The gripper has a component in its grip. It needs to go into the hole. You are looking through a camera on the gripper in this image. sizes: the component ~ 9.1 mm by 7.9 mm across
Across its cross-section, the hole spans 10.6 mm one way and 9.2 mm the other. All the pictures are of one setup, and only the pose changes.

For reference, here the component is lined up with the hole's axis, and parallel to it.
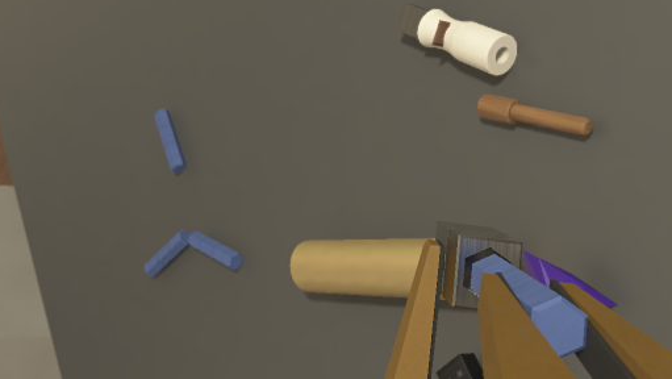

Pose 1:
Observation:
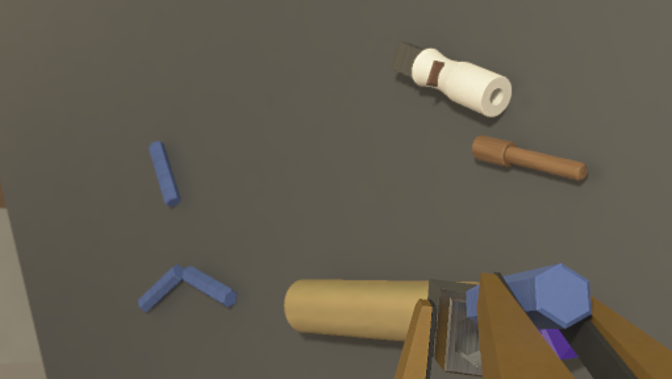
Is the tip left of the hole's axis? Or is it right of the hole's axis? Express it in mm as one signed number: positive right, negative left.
0.8
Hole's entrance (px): (480, 339)
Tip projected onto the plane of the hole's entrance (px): (483, 302)

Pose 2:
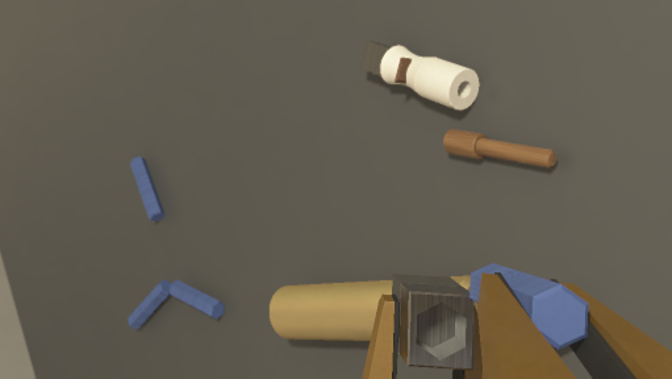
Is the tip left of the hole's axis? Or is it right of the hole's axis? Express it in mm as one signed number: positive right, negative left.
9.4
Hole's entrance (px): (441, 330)
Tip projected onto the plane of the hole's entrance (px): (490, 287)

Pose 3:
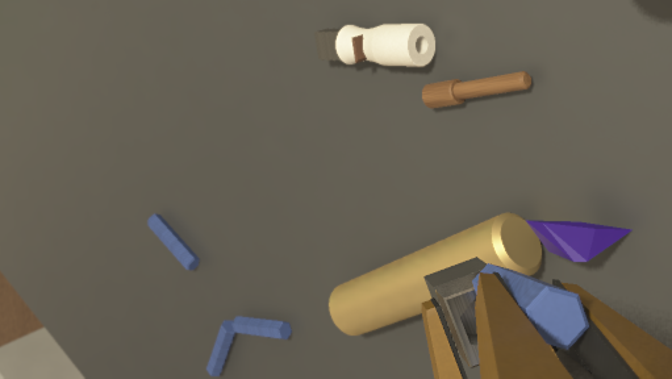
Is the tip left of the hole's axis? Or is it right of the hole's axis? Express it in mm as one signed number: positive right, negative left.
1.4
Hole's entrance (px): (488, 322)
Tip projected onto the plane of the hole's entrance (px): (494, 286)

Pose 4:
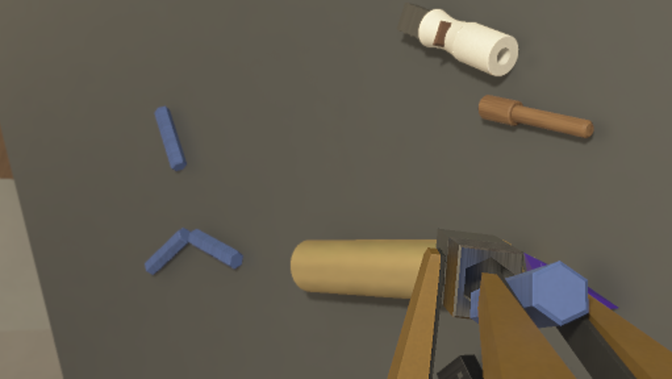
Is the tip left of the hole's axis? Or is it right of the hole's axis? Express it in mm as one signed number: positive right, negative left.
-0.4
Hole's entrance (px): (488, 285)
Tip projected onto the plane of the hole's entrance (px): (487, 304)

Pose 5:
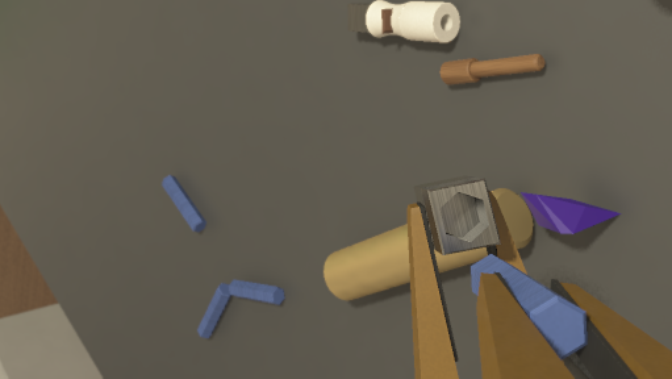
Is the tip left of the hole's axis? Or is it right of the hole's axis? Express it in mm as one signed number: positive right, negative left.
1.8
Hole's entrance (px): (464, 216)
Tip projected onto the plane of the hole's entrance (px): (475, 267)
